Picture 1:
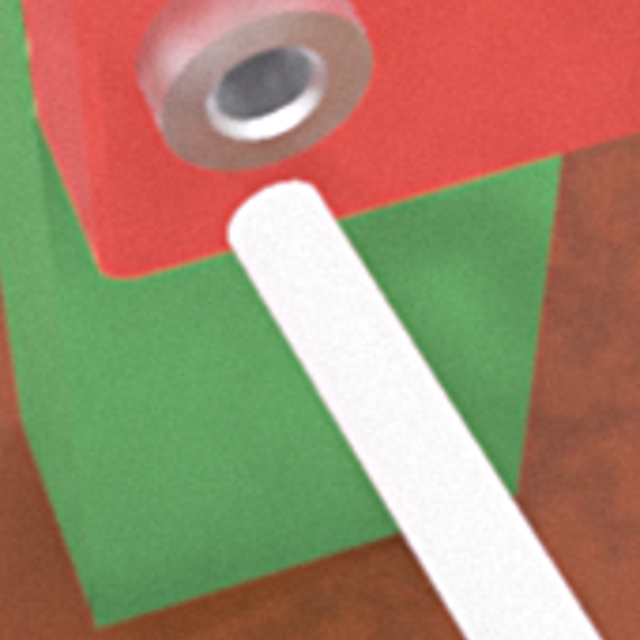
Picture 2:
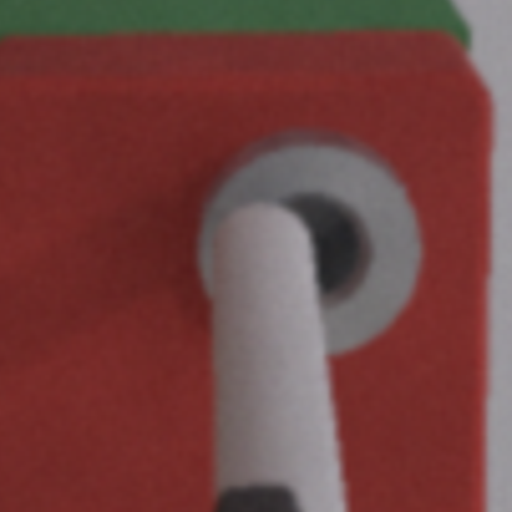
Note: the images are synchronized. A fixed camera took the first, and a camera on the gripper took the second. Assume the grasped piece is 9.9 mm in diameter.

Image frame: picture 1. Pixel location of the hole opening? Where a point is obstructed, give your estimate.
(267, 92)
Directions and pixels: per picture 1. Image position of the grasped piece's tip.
(273, 218)
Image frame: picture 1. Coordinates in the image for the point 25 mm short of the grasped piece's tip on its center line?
(387, 403)
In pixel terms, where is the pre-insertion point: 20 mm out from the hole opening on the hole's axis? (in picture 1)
(338, 237)
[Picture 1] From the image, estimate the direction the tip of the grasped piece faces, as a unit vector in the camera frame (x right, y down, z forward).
[-0.43, -0.72, 0.55]
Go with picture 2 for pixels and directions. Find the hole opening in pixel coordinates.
(310, 252)
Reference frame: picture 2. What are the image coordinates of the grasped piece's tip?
(261, 250)
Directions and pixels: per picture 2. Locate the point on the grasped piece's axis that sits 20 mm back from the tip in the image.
(267, 330)
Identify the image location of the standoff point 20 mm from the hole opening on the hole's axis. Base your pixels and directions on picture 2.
(320, 309)
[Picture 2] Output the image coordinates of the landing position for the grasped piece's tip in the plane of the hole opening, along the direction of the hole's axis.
(258, 220)
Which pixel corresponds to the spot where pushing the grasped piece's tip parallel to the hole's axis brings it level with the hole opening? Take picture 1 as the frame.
(235, 136)
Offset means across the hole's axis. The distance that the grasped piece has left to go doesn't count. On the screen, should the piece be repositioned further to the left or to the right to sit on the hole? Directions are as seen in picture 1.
It should be repositioned further to the right.
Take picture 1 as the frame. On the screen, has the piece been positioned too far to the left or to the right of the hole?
It has been positioned too far to the left.
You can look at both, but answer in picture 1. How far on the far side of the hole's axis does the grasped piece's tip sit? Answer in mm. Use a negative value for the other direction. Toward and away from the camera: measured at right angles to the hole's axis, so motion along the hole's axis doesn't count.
+4.3
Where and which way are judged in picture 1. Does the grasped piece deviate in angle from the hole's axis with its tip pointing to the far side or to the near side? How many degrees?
1.7° to the near side
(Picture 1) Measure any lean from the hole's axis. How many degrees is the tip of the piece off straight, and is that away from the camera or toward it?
1.7°, toward the camera
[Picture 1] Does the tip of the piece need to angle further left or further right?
Further right
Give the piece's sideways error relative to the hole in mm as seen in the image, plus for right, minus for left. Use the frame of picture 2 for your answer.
-4.9 mm
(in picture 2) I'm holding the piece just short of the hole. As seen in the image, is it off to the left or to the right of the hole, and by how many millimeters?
To the left, 4.9 mm
